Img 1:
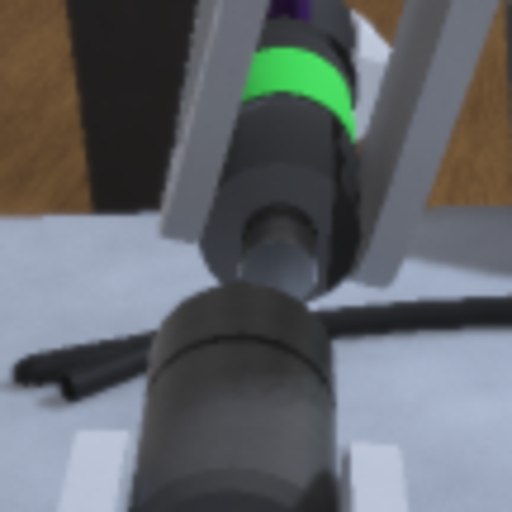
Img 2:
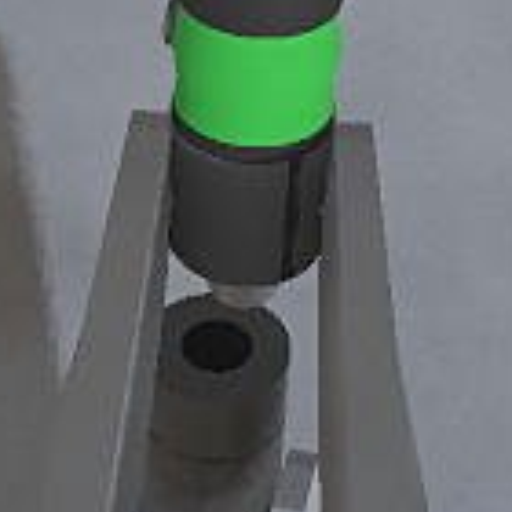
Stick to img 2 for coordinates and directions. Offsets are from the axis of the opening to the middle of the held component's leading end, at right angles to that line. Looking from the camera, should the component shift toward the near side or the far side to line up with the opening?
Far side
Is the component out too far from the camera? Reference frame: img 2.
No
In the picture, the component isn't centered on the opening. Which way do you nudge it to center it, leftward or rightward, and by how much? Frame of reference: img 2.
Leftward, 2 mm
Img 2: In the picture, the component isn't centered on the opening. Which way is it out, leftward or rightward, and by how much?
Rightward, 2 mm
